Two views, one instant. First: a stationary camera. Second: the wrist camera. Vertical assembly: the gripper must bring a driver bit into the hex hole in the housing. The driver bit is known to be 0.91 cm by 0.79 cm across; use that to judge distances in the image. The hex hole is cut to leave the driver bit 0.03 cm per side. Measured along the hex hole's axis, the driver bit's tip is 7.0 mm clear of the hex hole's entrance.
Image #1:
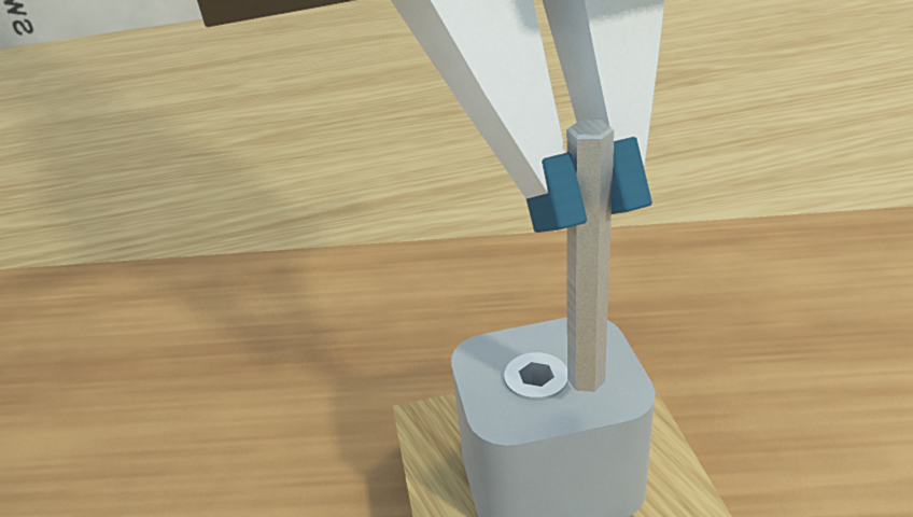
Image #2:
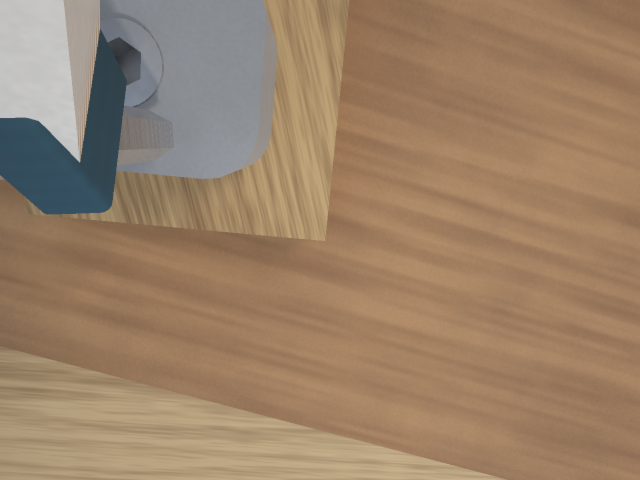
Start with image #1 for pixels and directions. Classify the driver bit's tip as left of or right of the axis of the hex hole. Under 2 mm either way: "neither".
right

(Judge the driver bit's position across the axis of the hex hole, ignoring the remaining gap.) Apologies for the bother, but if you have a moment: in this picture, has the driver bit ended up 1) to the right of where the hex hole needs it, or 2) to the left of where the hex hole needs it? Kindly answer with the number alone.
1

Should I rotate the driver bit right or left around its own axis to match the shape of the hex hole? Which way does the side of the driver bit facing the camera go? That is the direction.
left

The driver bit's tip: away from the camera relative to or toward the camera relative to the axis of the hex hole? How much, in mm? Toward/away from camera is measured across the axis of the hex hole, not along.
toward, 9.6 mm

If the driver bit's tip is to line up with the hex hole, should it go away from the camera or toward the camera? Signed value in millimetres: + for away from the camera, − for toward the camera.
9.6
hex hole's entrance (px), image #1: [536, 374]
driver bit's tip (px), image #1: [586, 381]
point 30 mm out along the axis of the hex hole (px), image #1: [533, 281]
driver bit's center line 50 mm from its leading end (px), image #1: [589, 204]
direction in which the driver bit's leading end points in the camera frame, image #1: [0.08, 0.82, 0.57]
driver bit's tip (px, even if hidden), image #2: [152, 135]
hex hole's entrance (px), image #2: [118, 63]
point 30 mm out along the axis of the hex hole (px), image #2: [40, 31]
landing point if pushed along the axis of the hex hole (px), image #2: [162, 136]
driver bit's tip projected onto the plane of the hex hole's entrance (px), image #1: [585, 401]

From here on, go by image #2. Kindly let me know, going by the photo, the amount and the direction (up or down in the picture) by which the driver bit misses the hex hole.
Down, 11.5 mm

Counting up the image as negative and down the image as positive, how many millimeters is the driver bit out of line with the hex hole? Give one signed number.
+11.5 mm

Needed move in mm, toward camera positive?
-10.7 mm
